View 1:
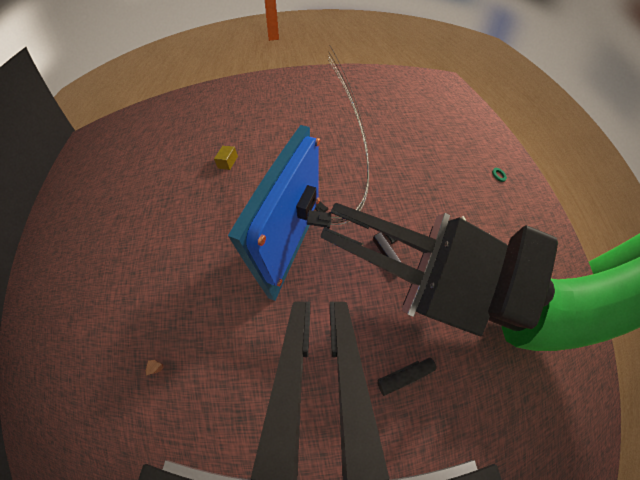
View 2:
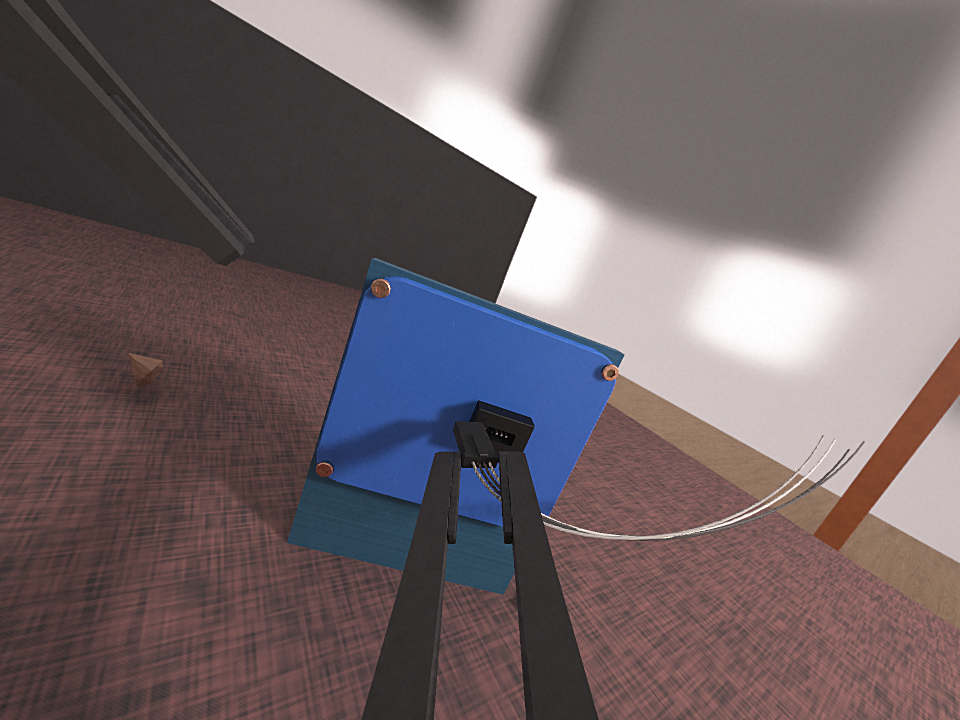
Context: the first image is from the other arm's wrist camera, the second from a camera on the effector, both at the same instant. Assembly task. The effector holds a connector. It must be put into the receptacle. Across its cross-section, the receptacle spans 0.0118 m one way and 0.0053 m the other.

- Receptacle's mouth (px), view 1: (311, 204)
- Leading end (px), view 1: (307, 217)
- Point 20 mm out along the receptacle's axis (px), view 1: (335, 211)
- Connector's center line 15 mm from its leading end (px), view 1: (326, 220)
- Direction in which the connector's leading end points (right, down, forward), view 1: [-0.98, -0.14, -0.14]
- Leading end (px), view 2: (467, 425)
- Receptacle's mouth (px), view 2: (499, 436)
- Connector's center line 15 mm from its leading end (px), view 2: (478, 455)
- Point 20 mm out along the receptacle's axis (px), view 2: (506, 465)
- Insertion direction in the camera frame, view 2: [-0.07, -0.29, 0.95]
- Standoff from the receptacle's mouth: 2 mm
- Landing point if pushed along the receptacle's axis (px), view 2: (467, 423)
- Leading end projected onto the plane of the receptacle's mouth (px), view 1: (305, 216)
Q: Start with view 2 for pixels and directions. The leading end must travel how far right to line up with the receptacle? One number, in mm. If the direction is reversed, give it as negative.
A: +11
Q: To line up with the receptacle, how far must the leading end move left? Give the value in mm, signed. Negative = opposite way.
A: -11
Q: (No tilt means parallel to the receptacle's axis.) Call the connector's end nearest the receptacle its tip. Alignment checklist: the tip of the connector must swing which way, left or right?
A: right
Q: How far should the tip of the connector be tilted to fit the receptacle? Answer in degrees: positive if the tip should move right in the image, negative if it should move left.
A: +9°
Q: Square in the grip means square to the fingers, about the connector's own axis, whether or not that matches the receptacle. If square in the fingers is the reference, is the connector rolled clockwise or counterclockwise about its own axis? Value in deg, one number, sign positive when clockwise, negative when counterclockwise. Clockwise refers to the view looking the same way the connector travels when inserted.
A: +17
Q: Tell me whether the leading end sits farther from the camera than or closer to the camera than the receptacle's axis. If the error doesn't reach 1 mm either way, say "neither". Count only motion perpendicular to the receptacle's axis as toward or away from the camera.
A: Closer
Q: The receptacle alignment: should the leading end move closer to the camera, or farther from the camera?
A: Farther
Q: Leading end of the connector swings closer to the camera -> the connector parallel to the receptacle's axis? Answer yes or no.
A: No
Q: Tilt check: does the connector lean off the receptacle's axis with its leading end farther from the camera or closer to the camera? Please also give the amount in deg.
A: Closer, 18°
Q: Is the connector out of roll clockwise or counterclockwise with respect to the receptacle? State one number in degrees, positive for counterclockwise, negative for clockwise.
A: +7
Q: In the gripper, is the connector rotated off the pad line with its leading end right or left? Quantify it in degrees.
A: Left, 16°
